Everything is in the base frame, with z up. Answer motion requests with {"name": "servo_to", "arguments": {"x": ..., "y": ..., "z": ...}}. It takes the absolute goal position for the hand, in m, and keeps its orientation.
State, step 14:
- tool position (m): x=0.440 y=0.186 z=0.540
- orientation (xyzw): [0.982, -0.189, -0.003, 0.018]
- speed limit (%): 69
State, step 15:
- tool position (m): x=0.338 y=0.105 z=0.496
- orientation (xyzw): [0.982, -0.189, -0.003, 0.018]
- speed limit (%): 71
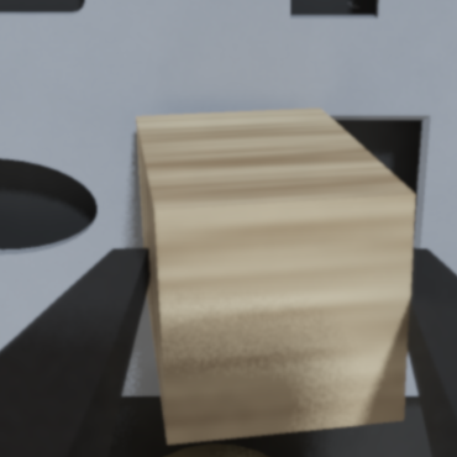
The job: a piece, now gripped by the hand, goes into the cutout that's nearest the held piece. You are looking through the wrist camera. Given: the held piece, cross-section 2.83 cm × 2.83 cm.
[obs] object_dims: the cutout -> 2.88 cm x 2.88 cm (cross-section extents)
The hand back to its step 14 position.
{"name": "servo_to", "arguments": {"x": 0.440, "y": 0.186, "z": 0.540}}
